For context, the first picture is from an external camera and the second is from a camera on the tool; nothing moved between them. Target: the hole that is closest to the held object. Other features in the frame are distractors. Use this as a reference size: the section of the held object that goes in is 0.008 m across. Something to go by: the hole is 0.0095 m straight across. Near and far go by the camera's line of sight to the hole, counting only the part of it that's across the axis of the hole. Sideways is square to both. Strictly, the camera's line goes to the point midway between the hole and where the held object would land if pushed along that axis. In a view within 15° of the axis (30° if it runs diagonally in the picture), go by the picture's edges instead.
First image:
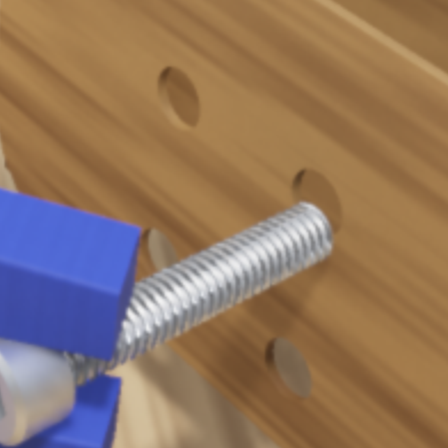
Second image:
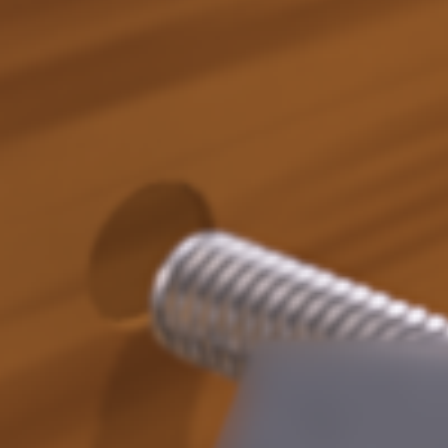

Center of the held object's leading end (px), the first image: [313, 230]
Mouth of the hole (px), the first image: [316, 203]
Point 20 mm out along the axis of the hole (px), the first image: [200, 255]
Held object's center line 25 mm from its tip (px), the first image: [171, 301]
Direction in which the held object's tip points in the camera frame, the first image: [0.73, -0.25, 0.64]
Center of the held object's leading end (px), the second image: [196, 291]
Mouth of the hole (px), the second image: [153, 255]
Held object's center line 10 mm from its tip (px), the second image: [306, 338]
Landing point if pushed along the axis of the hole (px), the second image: [178, 282]
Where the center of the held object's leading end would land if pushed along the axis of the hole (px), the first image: [323, 225]
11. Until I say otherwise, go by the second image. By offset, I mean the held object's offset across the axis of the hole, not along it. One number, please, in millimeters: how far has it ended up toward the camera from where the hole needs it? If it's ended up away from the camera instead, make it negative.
-2.9 mm
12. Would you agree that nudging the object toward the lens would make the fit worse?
No
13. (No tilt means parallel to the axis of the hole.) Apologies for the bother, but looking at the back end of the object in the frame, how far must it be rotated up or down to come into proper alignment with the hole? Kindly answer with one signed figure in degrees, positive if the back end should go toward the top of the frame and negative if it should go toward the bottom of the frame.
-2°
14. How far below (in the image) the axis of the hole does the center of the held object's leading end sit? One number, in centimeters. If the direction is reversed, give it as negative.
0.08
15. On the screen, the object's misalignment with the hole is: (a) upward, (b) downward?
(b) downward
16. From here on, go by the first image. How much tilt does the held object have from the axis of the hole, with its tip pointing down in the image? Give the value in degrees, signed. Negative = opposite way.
-1
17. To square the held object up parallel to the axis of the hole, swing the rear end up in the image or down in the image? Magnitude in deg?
1 degree up
